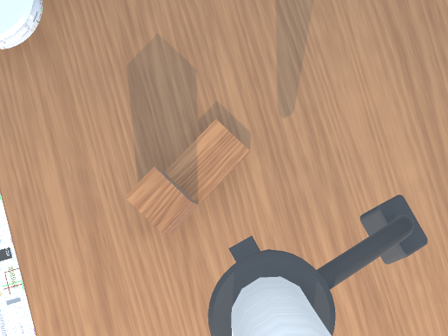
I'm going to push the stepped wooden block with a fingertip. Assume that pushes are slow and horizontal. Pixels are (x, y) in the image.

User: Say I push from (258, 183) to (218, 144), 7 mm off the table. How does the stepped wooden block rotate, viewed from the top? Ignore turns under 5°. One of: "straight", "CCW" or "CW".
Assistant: CCW
